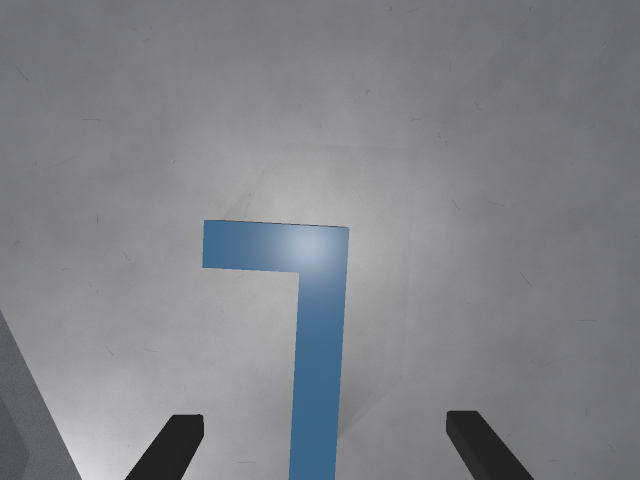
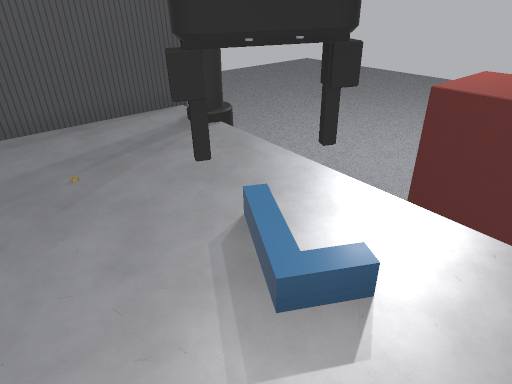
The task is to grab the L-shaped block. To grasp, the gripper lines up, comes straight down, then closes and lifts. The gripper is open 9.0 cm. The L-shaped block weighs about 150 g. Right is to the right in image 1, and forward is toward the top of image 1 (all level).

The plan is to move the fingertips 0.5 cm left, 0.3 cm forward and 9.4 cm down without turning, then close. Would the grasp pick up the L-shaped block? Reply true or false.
true

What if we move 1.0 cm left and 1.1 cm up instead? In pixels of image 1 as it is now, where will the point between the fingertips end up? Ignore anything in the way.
[298, 440]

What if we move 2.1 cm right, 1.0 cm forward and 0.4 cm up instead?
[384, 403]
